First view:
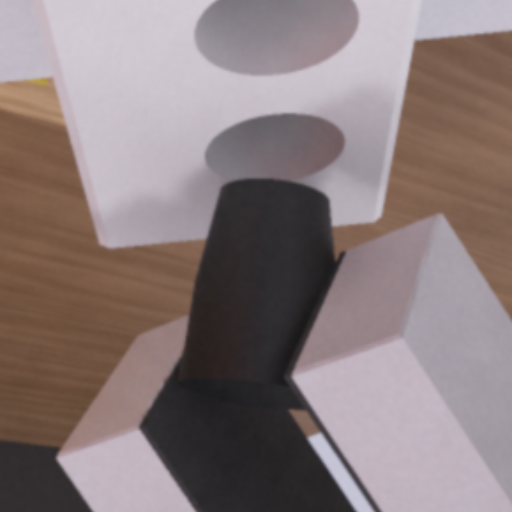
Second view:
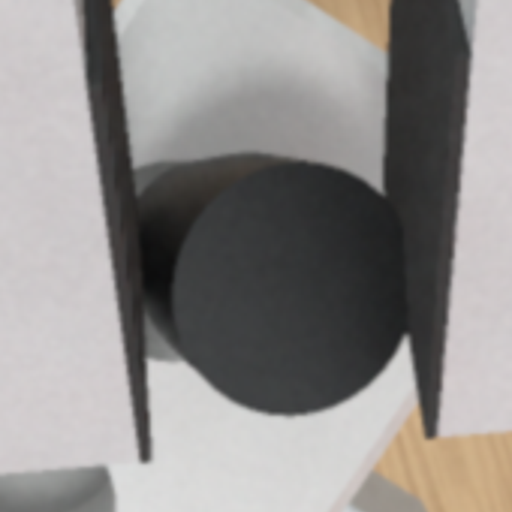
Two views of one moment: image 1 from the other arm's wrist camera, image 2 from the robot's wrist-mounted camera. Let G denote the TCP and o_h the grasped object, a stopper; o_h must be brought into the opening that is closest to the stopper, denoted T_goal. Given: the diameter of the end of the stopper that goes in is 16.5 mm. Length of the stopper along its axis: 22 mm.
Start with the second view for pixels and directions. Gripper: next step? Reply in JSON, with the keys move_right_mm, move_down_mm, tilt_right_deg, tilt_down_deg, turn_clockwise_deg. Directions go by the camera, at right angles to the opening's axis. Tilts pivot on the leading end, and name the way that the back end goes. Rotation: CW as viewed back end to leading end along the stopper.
{"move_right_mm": -2.3, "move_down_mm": 2.4, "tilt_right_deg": -15, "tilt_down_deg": 1, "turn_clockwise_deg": 0}

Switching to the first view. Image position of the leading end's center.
(274, 197)

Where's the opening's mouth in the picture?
(274, 150)

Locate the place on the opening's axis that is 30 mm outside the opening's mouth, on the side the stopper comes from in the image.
(314, 408)

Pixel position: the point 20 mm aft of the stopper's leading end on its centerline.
(259, 371)

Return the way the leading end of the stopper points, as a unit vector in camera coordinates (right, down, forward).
[0.13, -0.88, 0.46]

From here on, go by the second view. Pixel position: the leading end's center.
(203, 242)

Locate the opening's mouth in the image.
(174, 262)

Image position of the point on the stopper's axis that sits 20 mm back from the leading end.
(285, 284)

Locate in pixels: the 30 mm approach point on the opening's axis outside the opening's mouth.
(175, 344)

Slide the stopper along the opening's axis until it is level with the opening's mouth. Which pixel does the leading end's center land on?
(202, 233)

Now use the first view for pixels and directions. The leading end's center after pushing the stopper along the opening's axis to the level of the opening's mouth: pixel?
(269, 164)

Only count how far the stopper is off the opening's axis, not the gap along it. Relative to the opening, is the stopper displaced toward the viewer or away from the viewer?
Away from the viewer

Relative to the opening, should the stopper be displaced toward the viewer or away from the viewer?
Toward the viewer
